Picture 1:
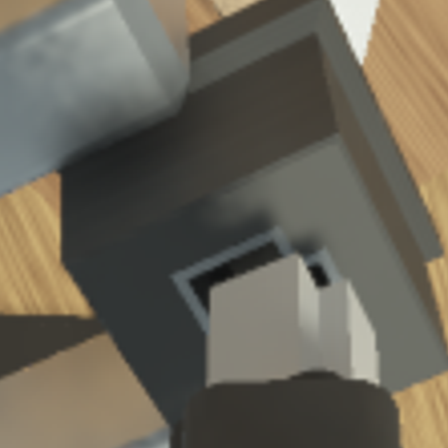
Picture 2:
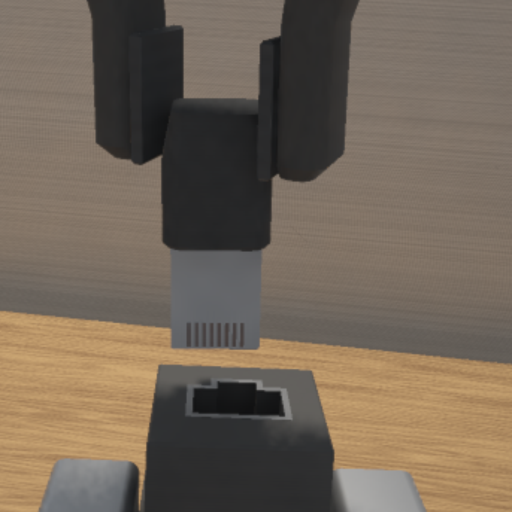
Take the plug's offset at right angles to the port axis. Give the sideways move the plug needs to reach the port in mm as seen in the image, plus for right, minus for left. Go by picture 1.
-2 mm
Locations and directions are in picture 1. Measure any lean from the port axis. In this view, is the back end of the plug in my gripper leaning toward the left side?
Yes
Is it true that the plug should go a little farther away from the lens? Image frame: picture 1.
Yes
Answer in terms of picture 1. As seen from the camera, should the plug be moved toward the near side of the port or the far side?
far
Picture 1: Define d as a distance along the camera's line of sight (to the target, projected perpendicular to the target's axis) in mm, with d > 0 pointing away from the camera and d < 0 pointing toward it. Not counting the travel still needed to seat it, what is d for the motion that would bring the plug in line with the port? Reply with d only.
4
